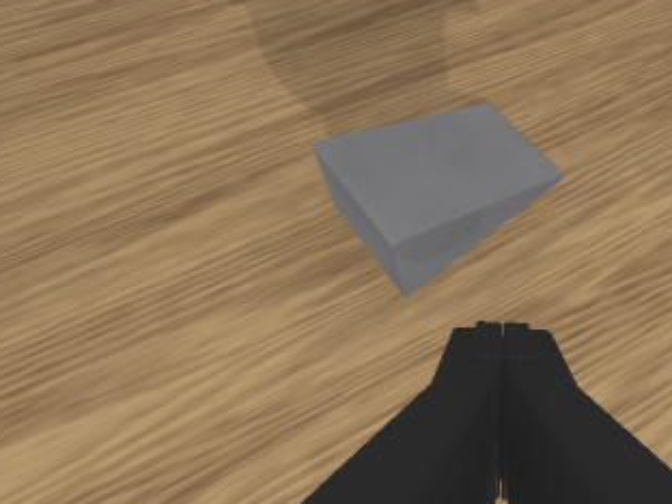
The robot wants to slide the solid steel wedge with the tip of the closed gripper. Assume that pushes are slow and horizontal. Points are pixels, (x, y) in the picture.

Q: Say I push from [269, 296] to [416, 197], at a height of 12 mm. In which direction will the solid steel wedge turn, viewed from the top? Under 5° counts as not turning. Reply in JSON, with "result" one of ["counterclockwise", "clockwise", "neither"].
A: {"result": "neither"}
